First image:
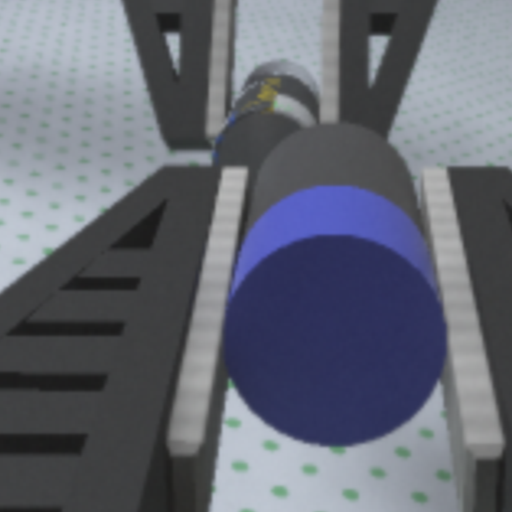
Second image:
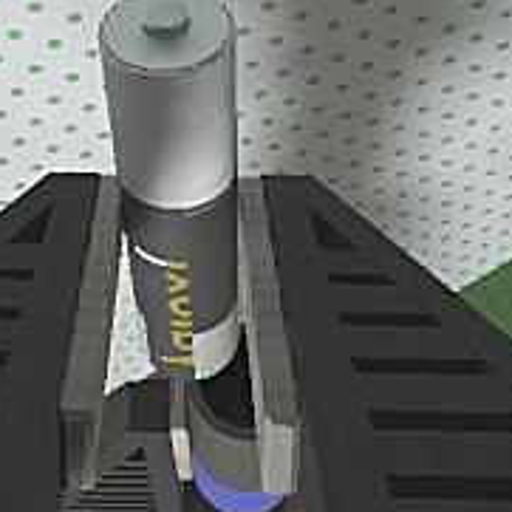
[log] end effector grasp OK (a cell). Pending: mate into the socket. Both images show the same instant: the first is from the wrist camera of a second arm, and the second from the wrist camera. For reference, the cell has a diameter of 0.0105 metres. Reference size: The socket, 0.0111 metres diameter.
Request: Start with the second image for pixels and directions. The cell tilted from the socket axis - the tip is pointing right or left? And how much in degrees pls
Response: right, 1.3 deg
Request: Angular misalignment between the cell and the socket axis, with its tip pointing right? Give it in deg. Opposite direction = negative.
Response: 1.3
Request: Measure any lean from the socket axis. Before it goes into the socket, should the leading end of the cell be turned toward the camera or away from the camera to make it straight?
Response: away
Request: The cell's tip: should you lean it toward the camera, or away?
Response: away
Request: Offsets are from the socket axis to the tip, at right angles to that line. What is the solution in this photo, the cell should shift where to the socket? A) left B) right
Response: B
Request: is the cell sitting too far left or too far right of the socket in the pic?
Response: too far left
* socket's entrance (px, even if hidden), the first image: x=334, y=201
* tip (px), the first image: x=267, y=161
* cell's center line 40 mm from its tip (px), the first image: x=279, y=102
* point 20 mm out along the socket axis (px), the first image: x=335, y=138
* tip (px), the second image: x=189, y=335
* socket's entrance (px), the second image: x=247, y=379
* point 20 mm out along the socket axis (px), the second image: x=252, y=296
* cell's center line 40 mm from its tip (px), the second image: x=169, y=64
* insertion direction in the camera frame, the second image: [0.05, 0.67, 0.74]
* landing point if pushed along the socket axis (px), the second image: x=191, y=379
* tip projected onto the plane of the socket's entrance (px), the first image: x=258, y=199
